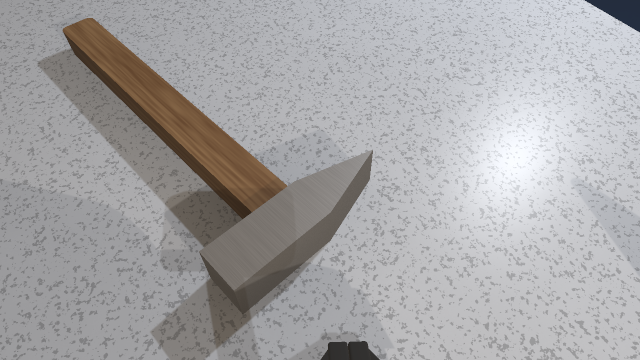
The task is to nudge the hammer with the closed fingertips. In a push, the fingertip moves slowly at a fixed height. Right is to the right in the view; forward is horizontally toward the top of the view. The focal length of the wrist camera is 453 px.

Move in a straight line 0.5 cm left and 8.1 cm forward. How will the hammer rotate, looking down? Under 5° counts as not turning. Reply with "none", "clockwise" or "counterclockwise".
counterclockwise

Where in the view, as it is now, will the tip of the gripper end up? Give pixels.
(331, 199)

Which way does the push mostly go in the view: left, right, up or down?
up
